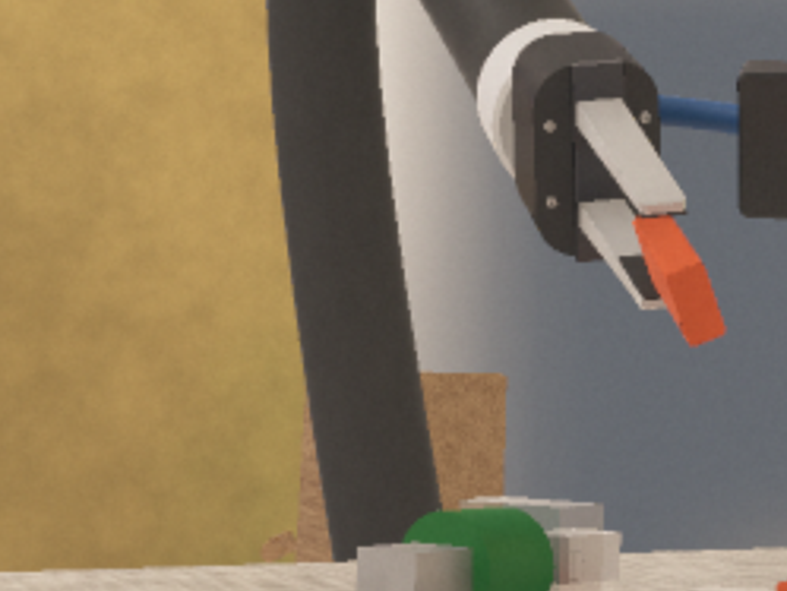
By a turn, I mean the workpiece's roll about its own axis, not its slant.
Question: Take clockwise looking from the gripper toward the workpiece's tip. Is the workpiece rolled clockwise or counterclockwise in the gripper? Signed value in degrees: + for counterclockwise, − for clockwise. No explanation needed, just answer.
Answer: -17

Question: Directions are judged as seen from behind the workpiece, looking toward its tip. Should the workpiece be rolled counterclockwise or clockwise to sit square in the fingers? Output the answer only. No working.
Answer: Counterclockwise

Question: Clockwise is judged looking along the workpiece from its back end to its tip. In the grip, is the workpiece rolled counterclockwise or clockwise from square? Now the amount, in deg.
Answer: Clockwise, 17 degrees
